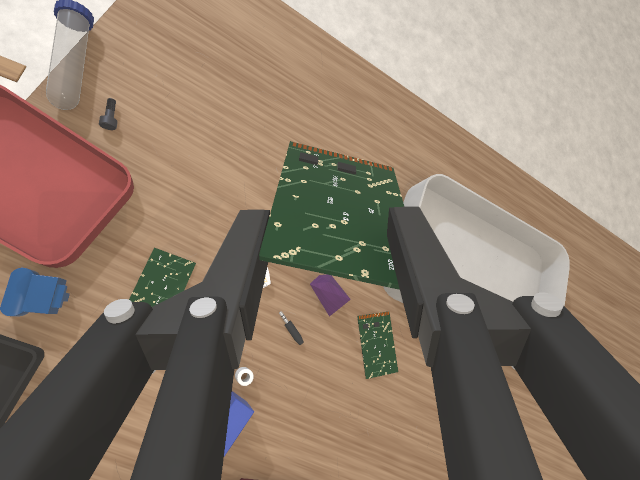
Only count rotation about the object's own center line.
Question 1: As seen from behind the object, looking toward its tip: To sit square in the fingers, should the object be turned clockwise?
no
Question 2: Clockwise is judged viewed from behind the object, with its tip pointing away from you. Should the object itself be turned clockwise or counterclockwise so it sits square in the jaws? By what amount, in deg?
counterclockwise, 15.8 deg
